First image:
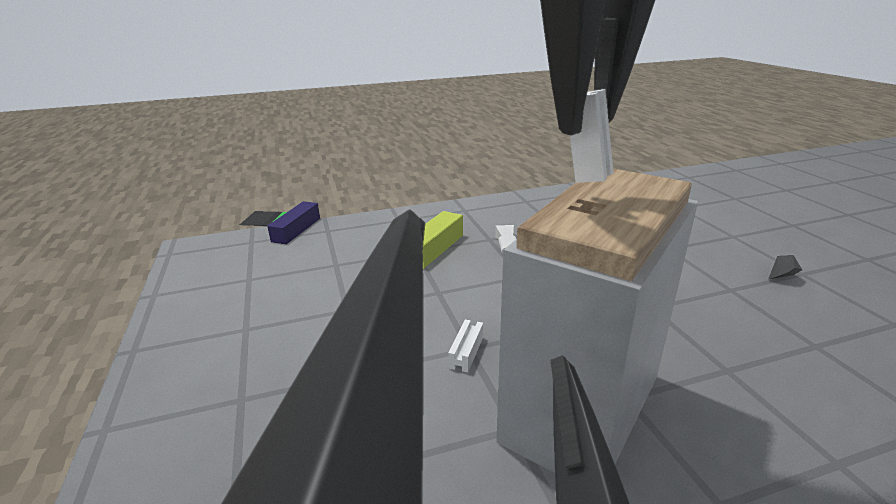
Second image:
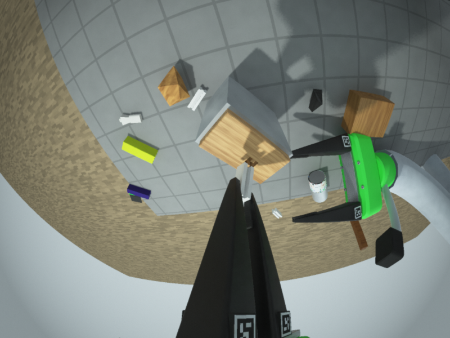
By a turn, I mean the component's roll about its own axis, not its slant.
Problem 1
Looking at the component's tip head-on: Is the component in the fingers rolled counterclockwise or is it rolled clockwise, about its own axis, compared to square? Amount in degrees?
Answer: 15 degrees clockwise
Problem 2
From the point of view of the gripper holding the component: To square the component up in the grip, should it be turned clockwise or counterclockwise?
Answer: clockwise
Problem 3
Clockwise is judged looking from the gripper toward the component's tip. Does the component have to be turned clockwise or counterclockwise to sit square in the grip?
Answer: clockwise
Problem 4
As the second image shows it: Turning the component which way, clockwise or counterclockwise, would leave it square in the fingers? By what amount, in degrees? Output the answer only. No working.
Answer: 15 degrees clockwise
